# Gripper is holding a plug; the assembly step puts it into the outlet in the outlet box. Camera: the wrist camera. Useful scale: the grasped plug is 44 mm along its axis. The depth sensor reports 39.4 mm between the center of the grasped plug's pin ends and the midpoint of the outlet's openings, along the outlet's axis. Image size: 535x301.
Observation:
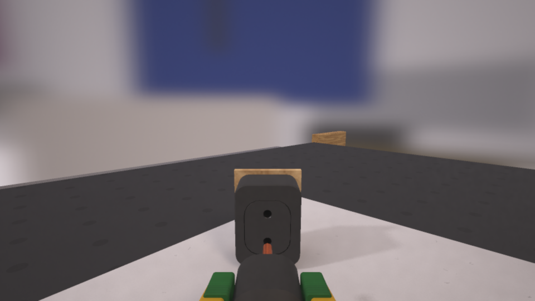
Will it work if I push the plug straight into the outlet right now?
Yes. It's lined up and straight, so guide it straight in.
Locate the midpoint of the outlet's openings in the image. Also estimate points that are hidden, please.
(267, 228)
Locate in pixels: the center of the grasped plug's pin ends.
(267, 264)
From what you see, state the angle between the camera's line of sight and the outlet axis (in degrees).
26.3°
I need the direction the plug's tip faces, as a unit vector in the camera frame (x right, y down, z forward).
[0.00, -0.17, 0.99]
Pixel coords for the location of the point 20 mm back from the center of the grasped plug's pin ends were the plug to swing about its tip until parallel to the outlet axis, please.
(267, 293)
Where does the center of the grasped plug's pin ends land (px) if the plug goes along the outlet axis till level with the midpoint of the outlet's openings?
(267, 227)
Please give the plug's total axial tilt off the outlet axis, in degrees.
0.0°
